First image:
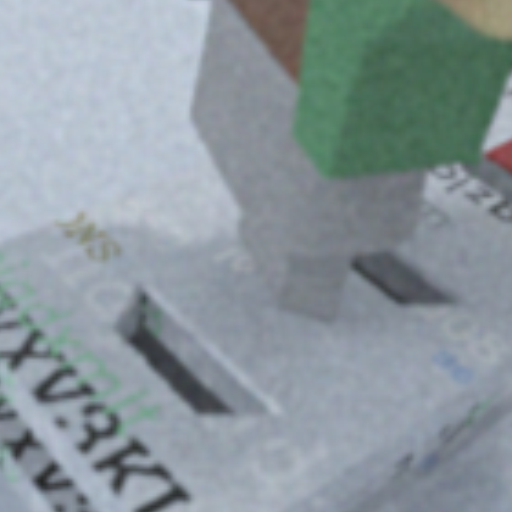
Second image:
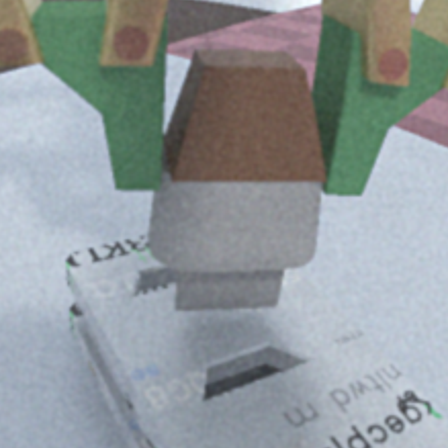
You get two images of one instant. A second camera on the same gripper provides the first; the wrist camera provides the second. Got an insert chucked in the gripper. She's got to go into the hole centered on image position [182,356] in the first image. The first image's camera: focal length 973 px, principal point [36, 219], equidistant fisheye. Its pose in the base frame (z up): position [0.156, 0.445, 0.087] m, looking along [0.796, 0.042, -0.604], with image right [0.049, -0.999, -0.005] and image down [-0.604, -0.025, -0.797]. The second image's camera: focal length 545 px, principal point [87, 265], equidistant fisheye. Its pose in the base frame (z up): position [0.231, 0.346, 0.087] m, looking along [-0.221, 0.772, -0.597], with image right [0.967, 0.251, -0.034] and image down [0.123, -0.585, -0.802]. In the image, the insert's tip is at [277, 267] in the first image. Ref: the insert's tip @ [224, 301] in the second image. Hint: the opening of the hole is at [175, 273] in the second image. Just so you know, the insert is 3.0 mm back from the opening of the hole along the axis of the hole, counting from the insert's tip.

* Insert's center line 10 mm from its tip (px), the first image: [293, 191]
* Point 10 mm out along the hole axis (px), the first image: [192, 279]
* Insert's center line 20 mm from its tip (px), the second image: [235, 208]
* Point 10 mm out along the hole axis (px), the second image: [178, 232]
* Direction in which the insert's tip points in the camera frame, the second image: [0.05, 0.80, 0.60]
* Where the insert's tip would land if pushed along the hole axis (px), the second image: [222, 313]
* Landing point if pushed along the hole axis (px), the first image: [273, 289]
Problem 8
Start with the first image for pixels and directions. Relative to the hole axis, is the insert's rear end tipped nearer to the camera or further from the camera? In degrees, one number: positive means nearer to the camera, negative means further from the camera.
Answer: 1
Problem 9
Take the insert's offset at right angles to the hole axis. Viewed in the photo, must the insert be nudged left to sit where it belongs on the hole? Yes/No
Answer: Yes
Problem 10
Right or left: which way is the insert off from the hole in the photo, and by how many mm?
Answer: Right, 8.1 mm
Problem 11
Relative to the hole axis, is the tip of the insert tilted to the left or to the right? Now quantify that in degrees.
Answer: 1 degree left
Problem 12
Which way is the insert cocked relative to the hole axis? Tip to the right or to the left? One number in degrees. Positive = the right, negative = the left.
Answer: -1
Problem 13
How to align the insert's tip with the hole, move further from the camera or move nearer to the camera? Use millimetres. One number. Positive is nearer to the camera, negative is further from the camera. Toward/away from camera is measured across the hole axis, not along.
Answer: 12.3
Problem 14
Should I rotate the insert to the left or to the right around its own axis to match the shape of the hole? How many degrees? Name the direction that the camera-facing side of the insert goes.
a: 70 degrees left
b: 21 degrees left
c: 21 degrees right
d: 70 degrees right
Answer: c
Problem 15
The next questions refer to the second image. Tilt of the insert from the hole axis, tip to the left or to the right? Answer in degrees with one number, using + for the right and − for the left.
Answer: 1
